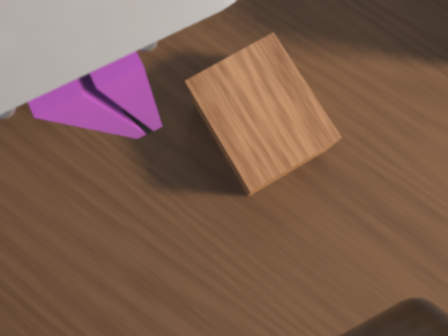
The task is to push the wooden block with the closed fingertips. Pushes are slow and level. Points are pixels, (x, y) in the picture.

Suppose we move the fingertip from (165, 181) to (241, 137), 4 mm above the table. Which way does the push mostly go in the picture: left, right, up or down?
right

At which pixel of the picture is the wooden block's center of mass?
(260, 118)

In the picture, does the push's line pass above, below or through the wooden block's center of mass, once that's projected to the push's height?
Through it

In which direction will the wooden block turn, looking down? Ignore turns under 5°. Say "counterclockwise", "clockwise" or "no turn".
no turn
